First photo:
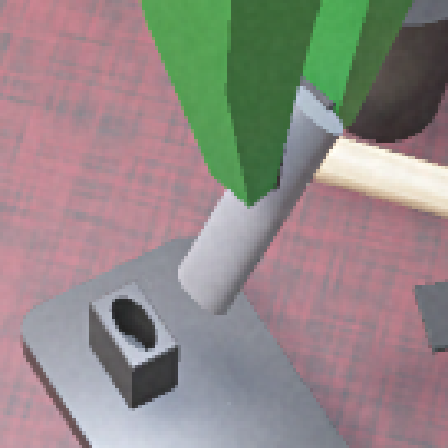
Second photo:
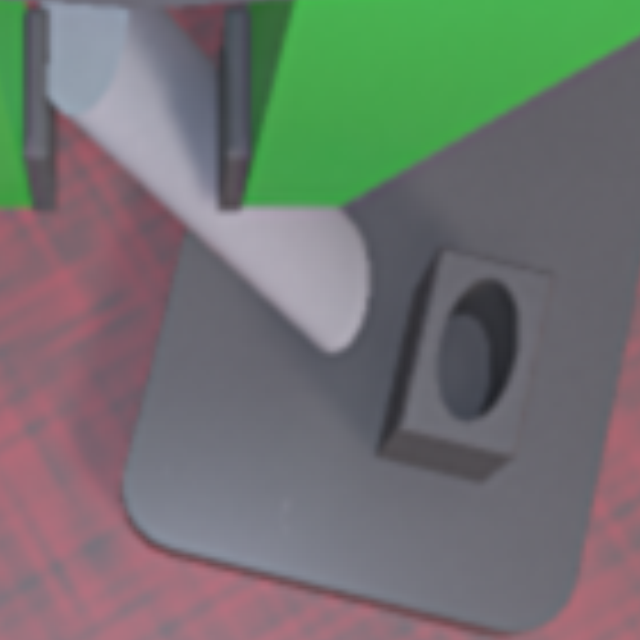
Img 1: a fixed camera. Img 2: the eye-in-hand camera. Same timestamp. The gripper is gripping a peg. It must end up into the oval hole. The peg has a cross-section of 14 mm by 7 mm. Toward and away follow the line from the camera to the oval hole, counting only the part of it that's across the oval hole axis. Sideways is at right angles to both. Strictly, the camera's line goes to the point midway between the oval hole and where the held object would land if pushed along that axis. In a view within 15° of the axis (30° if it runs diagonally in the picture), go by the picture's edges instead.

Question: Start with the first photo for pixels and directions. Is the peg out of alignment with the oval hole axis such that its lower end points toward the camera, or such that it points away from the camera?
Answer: toward
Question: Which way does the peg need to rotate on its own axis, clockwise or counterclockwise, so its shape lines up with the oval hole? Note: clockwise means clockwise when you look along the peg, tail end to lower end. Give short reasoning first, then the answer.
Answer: Across its lower end, its midline runs from (179, 269) to (223, 314)
Matched to the oval hole, that would run from (185, 267) to (218, 316)
So it's rolled about 14° counterclockwise
Answer: clockwise
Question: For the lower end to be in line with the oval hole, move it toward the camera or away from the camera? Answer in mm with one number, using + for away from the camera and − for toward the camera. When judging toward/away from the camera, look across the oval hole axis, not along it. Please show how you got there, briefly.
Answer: The first photo: lower end at (201, 292), oval hole at (134, 323)
The second photo: lower end at (332, 281), oval hole at (478, 349)
Let g be the gap along the axis, d the offset away from the first photo's camera, and s the offset to the right in the first photo
s ≈ 13.8 mm
In the first photo it looks 7.1 mm out along the axis: 0.52 g + 0.86 d - 0.02 s = 7.1
In the second photo it looks -3.6 mm out along the axis: 0.28 g - 0.95 d + 0.12 s = -3.6
Solving: g = 3.4 mm, d = 6.5 mm
Answer: -6.5
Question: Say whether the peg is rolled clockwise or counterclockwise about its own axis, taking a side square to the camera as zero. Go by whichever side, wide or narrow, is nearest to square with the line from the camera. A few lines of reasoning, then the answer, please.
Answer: Across its lower end, its midline runs from (179, 269) to (223, 314)
Square to the camera, that would run from (174, 274) to (228, 310)
So it's rolled about 20° clockwise
Answer: clockwise
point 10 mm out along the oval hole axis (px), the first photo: (135, 298)
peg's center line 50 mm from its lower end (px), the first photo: (309, 120)
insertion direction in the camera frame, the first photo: [-0.05, 0.38, 0.92]
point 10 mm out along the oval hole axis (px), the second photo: (498, 324)
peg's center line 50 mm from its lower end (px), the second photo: (101, 43)
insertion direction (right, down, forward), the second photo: [0.00, 0.19, 0.98]
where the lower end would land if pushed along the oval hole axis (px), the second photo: (329, 290)
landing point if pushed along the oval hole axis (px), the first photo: (200, 300)
